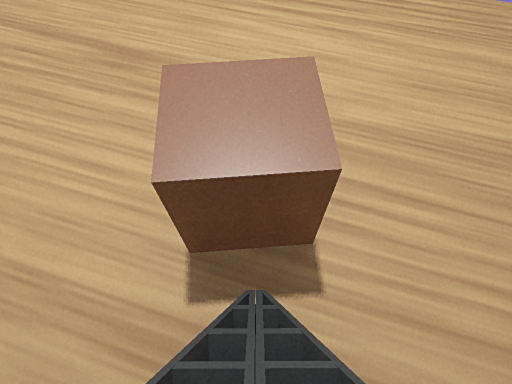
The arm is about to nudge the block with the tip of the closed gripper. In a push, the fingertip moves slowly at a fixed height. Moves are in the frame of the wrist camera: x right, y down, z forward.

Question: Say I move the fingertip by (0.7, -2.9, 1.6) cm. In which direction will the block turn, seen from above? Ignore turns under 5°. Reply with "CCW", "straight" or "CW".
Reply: CCW
